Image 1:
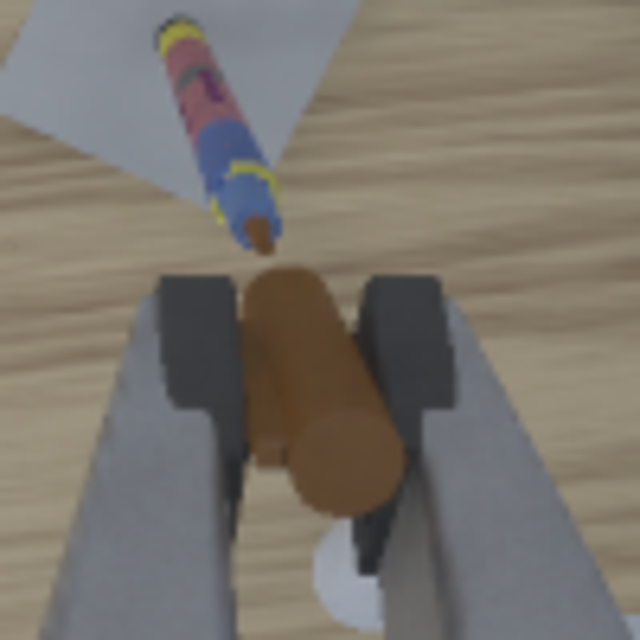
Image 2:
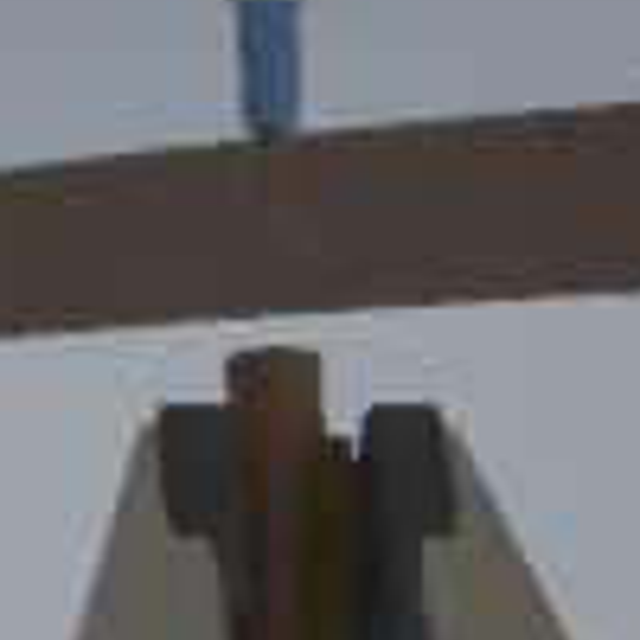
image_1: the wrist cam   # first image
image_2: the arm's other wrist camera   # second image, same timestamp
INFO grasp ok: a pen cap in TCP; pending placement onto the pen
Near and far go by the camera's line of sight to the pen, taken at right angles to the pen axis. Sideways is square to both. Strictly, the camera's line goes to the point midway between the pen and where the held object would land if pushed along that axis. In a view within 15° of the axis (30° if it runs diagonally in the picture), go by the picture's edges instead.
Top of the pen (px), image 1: (265, 248)
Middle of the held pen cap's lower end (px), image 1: (286, 307)
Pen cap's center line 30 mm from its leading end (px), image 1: (334, 432)
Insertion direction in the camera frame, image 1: [0.00, -0.36, 0.93]
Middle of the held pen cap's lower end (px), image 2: (274, 355)
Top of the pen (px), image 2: (273, 210)
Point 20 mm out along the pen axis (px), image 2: (278, 426)
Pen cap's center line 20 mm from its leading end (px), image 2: (277, 579)
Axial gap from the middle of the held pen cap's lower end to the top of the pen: 13.8 mm
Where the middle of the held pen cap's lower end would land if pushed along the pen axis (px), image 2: (270, 205)
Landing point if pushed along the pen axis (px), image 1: (269, 264)
